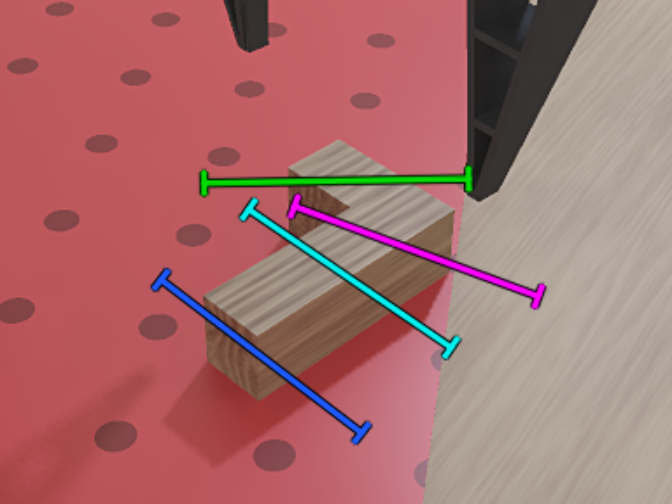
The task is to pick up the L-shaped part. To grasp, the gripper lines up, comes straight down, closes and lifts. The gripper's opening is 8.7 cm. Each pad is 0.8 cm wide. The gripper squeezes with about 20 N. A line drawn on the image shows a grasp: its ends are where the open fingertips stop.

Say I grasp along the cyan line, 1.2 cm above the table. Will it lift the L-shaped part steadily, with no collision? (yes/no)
yes
